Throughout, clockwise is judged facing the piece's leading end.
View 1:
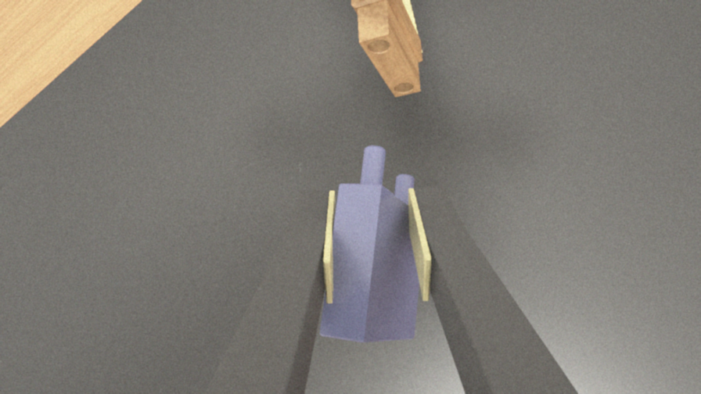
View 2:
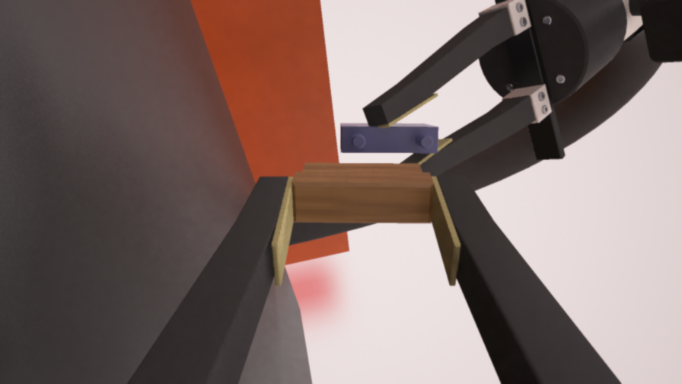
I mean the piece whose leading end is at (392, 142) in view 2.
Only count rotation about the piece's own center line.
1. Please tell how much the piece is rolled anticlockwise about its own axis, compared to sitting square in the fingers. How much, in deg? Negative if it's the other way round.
-22
